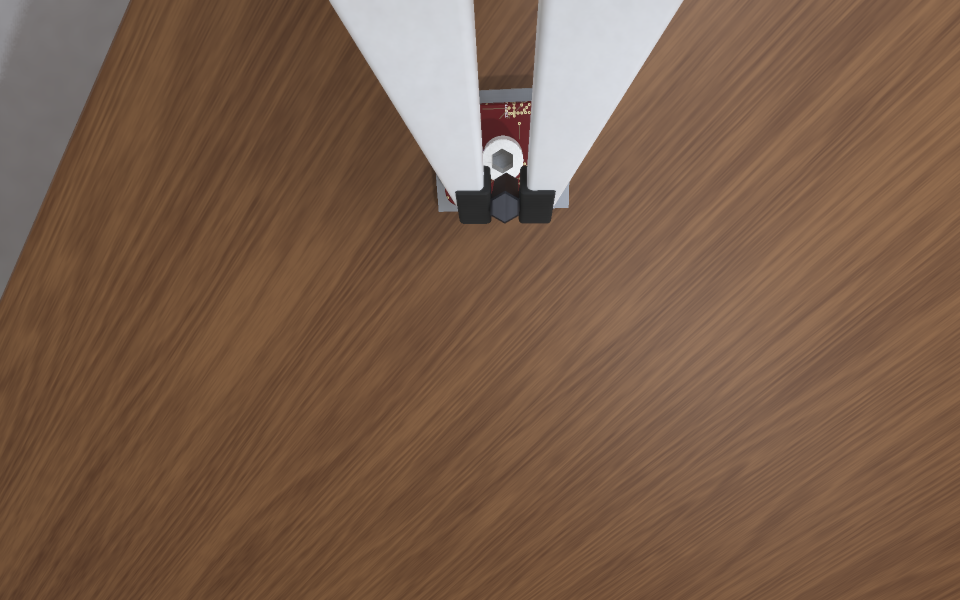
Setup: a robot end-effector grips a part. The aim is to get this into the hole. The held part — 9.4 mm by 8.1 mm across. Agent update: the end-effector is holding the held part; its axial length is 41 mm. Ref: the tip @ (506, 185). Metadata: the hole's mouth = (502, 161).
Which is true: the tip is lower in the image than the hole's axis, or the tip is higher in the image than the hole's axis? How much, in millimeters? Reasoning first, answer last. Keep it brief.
Tip at (506, 185), hole at (502, 161)
Gap along the axis ≈ 33.6 mm
Pushed straight in, it lands at (506, 168)
Its miss has a component of 7.3 px toward the bottom of the picture
Scale that way ≈ 2.46 px/mm
Offset = 7.3 / 2.46 = 3.0 mm
Final answer: lower, 3.0 mm
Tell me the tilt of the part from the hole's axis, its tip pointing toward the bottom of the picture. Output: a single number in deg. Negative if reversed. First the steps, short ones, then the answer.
Tip at (506, 185)
30 mm back along its center line: (505, 200)
If it were straight, that would be at (505, 206)
The difference has a component of 5.6 px toward the top of the picture
At about 3.26 px/mm, that's 5.6 / 3.26 = 1.7 mm
Its rear end leans asin(1.7 / 30) = 3° that way, so its tip points toward the bottom of the picture
Final answer: 3
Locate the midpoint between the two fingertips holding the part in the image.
(505, 210)
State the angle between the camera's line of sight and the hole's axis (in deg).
9°
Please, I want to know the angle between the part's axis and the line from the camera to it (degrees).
9°
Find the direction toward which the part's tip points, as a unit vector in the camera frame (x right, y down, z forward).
[0.06, -0.36, 0.93]
